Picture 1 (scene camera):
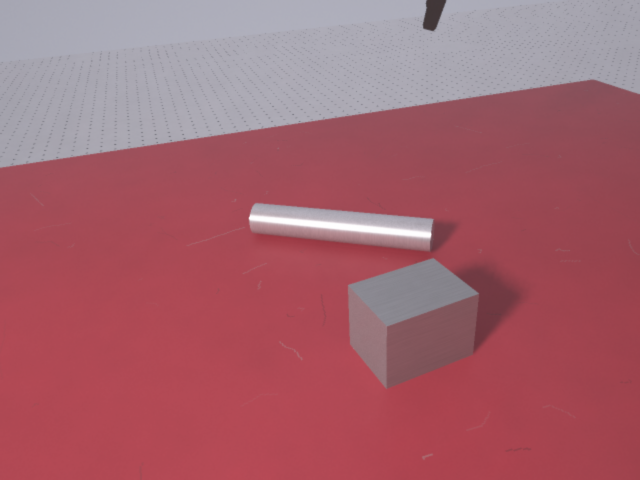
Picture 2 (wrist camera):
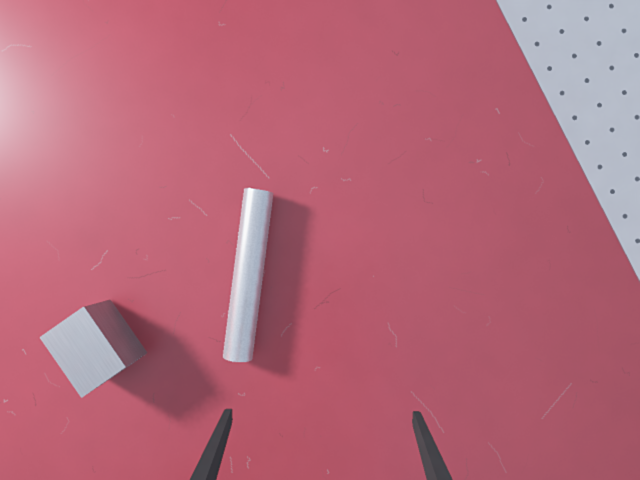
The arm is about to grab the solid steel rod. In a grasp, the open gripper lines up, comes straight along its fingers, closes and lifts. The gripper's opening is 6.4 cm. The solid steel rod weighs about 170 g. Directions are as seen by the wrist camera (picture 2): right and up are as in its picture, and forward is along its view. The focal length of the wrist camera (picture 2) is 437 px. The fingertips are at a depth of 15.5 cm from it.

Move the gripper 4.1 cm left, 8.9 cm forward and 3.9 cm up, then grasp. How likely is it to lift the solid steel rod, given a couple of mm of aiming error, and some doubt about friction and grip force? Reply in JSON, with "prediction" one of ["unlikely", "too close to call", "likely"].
{"prediction": "unlikely"}
